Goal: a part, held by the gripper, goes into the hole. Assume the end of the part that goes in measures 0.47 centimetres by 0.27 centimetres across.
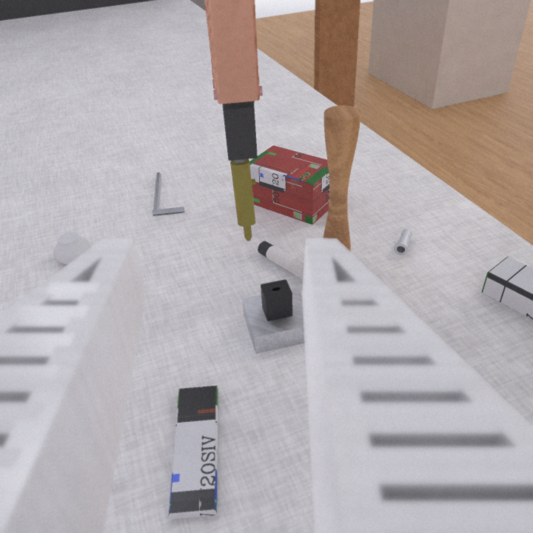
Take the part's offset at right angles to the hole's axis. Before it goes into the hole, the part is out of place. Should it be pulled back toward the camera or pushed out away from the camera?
Pulled back

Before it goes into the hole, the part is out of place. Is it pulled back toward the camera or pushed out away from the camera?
Pushed out

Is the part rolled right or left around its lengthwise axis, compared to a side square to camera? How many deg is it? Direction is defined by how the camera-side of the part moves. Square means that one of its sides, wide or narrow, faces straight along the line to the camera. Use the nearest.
Can't tell exactly from this view: probably between 18° left and 23° right. I'd look again from closer, or from another side.

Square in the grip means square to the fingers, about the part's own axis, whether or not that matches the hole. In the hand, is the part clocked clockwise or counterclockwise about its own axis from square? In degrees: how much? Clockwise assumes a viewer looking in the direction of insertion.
Can't tell exactly from this view: somewhere between 23° clockwise and 18° counterclockwise. I'd look again from closer, or from another side.

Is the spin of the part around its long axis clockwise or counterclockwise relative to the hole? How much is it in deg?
Unclear from this view: somewhere between 19° clockwise and 22° counterclockwise. I'd look again from closer, or from another side.

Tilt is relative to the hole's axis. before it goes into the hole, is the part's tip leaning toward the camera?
yes

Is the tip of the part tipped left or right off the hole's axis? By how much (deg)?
Right, 2°

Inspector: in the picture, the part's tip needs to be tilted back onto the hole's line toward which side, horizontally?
Left

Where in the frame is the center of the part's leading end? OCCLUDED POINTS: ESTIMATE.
[248, 240]

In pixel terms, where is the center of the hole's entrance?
[276, 289]

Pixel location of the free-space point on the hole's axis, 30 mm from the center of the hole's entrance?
[274, 244]

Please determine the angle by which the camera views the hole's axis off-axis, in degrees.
49°

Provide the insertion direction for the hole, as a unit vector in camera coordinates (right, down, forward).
[0.05, 0.78, 0.62]

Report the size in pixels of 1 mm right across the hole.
1.9

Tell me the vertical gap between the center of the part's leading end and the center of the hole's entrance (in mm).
0 mm

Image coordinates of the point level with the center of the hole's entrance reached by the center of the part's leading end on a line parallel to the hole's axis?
[248, 240]

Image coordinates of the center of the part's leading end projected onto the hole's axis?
[276, 288]
